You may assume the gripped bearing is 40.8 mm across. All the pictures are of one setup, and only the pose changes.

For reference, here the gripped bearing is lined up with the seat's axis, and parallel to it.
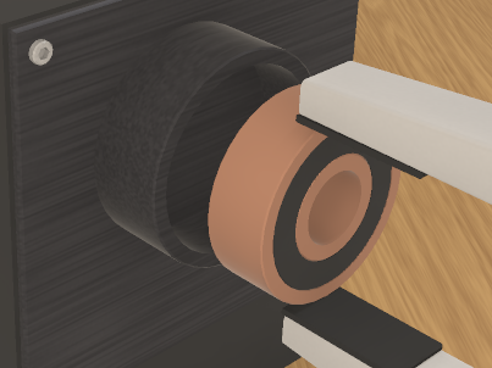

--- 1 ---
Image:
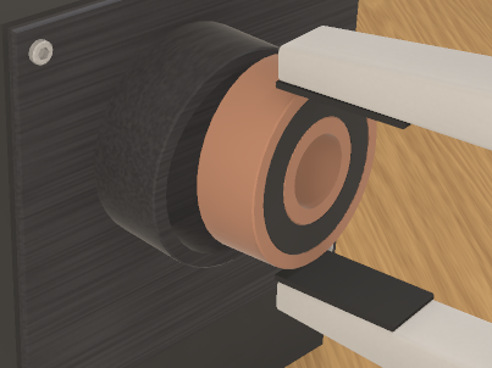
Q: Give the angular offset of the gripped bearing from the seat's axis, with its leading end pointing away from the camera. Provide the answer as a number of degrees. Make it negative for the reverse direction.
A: -2
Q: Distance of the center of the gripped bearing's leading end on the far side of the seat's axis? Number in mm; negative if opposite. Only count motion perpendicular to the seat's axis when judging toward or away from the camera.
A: +1
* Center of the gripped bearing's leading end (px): [263, 151]
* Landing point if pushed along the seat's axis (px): [252, 145]
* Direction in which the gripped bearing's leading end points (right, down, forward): [-0.75, -0.27, 0.61]

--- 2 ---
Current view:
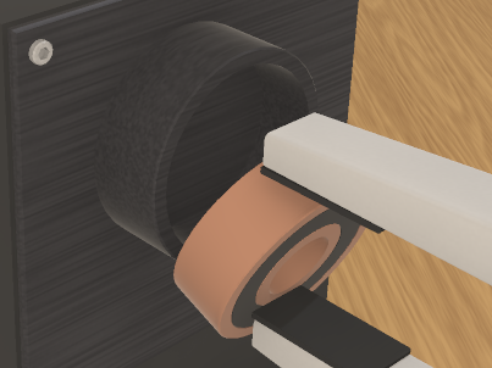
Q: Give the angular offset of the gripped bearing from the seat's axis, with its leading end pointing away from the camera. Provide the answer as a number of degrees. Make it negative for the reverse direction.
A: -14
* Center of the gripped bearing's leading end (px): [253, 217]
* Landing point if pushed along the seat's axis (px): [225, 202]
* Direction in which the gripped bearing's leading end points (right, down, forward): [-0.63, -0.65, 0.42]

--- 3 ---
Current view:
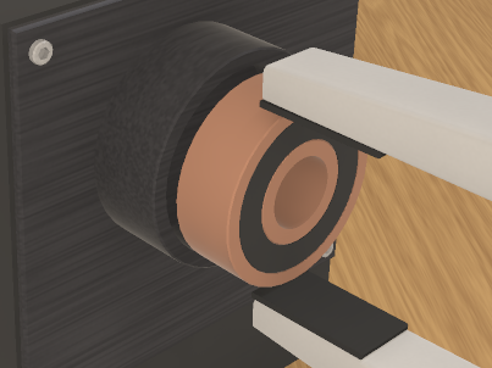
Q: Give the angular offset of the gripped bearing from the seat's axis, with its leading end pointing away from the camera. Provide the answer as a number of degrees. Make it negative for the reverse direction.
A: 0
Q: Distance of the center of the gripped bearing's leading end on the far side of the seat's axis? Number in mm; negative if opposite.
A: 0
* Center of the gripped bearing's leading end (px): [250, 166]
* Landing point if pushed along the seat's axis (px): [240, 161]
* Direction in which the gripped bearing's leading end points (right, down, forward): [-0.69, -0.35, 0.64]

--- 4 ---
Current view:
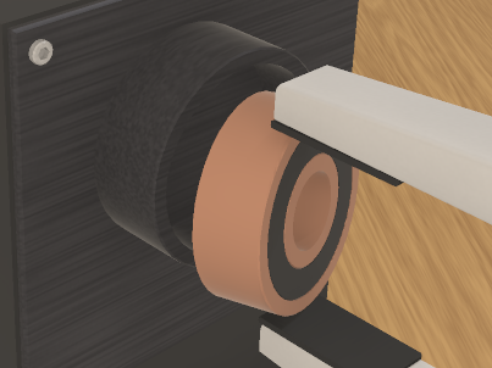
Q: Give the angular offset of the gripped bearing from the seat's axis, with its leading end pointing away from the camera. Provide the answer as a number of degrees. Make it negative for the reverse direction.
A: -9
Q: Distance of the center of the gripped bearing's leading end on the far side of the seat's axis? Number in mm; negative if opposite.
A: -7
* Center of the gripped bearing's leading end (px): [248, 194]
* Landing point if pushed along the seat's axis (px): [209, 173]
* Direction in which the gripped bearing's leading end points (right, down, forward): [-0.84, -0.20, 0.50]

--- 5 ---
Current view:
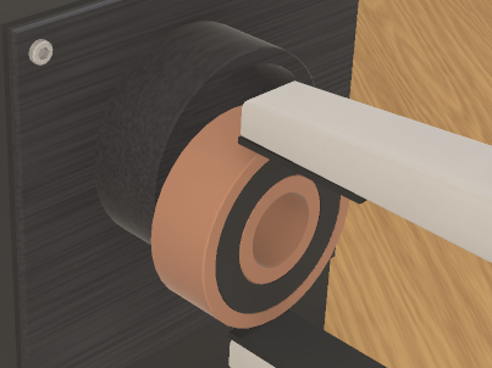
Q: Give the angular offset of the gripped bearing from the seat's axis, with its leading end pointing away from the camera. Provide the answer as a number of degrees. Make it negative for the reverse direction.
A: 0
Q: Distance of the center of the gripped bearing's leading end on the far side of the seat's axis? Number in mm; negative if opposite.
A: -8
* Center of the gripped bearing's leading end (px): [228, 202]
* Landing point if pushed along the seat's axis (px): [200, 186]
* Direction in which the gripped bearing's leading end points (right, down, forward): [-0.69, -0.35, 0.64]

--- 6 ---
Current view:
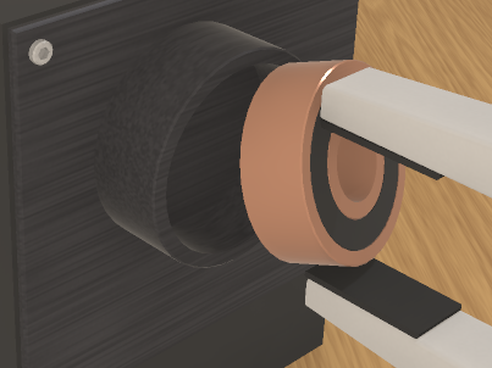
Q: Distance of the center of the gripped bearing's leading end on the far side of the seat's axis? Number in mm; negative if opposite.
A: +7
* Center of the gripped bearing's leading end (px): [298, 162]
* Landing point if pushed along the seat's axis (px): [269, 148]
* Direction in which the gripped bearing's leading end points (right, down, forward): [-0.79, 0.02, 0.61]

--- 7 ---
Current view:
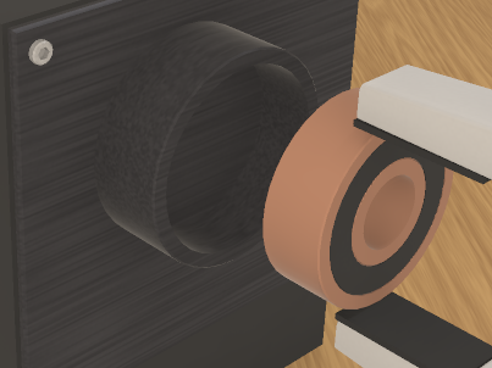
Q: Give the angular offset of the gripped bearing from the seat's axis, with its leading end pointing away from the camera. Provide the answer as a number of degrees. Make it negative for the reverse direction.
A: 0
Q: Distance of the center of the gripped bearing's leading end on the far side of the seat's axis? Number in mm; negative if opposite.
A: +5
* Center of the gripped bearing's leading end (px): [334, 185]
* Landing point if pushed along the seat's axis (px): [262, 150]
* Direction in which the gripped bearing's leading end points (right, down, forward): [-0.69, -0.35, 0.64]
